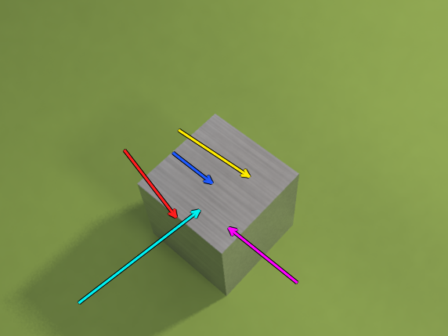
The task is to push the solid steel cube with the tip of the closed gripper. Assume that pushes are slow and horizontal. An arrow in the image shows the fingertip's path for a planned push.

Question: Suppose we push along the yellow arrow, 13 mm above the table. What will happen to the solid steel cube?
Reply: It slides, and turns clockwise by about 40° (seen from above).
